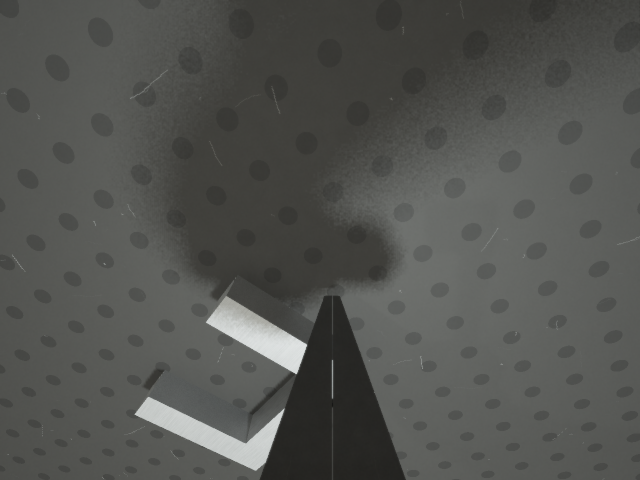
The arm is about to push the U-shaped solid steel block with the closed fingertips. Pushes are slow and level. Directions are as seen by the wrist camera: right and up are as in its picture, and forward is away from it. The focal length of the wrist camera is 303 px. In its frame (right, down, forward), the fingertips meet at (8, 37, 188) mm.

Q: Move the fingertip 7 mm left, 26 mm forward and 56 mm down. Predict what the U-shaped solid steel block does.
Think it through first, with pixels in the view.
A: The push goes from (332, 300) to (320, 372).
In the view, it goes mostly down.
The center of mass is at (260, 390). Projected to the push's height, it's at (259, 395).
The push's line passes right of the center of mass.
Pushing down, right of the center of mass, turns it clockwise.
Answer: It slides, and turns clockwise by about 10° (seen from above).
